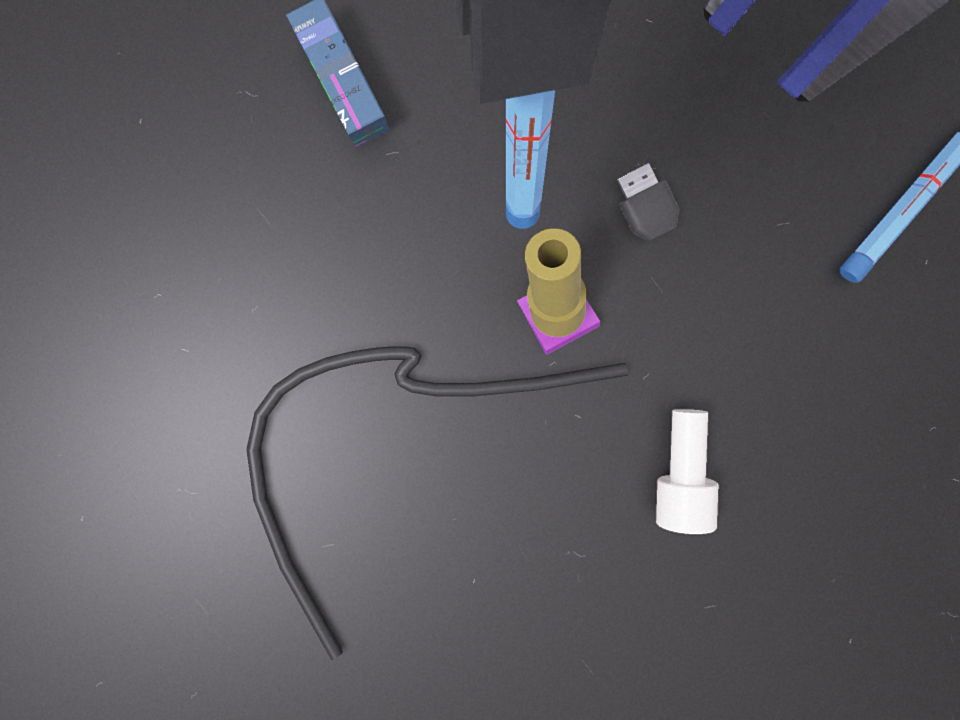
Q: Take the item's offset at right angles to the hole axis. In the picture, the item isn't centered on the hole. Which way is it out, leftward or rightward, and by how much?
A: Leftward, 8 mm

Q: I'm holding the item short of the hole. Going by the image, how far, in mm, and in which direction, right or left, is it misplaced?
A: 8 mm, left

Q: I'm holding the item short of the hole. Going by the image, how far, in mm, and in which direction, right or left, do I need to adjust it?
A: 8 mm, right

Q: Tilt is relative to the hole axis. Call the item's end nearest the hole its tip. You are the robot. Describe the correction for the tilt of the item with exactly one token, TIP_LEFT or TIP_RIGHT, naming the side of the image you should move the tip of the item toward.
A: TIP_RIGHT

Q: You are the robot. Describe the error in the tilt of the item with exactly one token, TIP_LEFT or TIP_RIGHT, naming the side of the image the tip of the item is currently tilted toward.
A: TIP_LEFT

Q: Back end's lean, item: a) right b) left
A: a

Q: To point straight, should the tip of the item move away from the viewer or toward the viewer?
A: toward

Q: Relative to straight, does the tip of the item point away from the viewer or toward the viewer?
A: away

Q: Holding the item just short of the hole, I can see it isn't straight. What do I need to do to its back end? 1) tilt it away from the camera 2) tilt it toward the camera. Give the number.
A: 1
